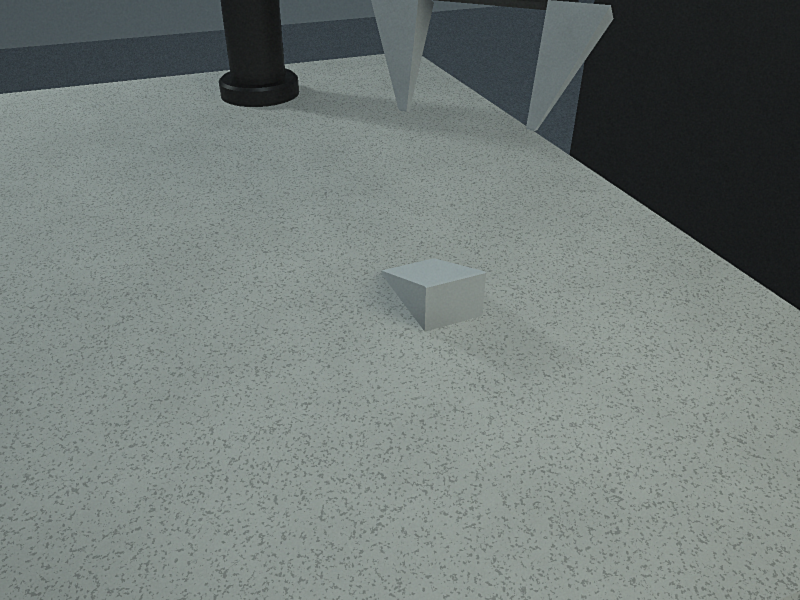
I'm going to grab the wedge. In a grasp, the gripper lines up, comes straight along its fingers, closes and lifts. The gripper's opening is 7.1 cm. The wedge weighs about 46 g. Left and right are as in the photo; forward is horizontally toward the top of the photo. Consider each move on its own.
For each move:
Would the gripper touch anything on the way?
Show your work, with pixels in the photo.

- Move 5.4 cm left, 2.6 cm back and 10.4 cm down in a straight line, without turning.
Path of the gripper's tip: (465, 120) to (373, 296)
Height above the table: 11.4 cm to 1.0 cm
After 9.6 cm, a finger hits the wedge at (452, 277).
Answer: Yes

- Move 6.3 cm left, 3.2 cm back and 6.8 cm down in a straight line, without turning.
Path of the gripper's tip: (465, 120) to (356, 251)
Height above the table: 11.4 cm to 4.6 cm
Nothing is in the way.
Answer: No

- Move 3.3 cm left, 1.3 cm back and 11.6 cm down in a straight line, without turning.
Path of the gripper's tip: (465, 120) to (406, 298)
Height above the table: 11.4 cm to -0.2 cm
After 9.0 cm, a finger hits the wedge at (478, 270).
Answer: Yes
